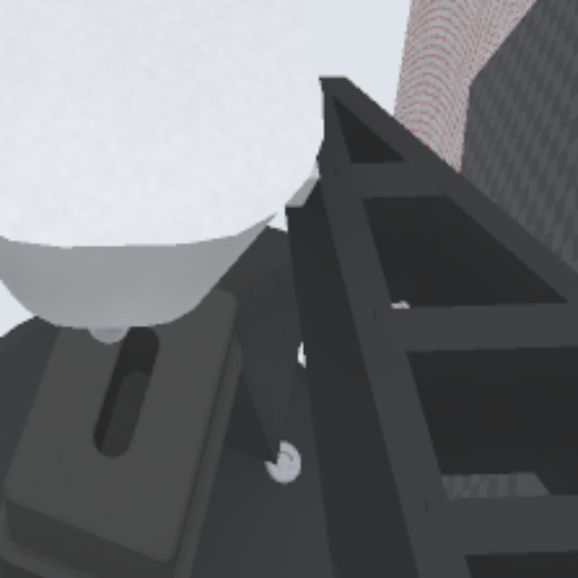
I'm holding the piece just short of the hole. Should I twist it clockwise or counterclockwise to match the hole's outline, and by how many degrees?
Clockwise, 21 degrees.
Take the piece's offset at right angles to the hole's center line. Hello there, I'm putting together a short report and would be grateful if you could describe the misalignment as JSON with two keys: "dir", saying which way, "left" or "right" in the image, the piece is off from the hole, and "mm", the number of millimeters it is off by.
{"dir": "left", "mm": 2.4}
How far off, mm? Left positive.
2.4 mm
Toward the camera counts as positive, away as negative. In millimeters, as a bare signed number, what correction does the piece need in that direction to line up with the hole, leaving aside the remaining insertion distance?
-0.7
